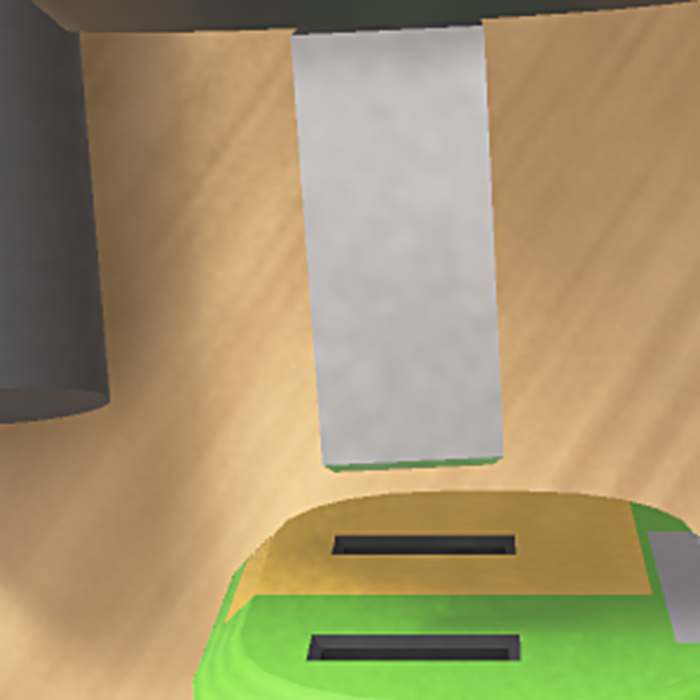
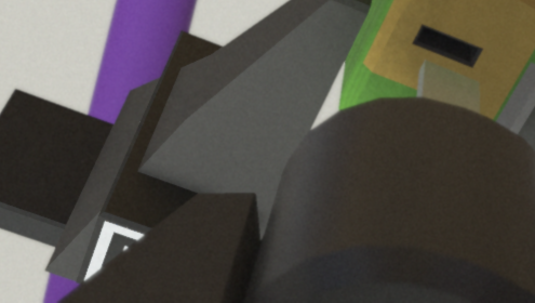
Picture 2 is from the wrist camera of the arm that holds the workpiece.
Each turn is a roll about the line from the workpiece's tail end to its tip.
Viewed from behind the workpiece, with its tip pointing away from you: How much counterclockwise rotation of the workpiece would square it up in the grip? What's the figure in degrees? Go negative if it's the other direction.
24.4
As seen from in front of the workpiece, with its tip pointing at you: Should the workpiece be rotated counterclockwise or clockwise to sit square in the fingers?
Clockwise
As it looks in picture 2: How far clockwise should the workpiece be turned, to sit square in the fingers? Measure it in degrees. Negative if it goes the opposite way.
-24.4
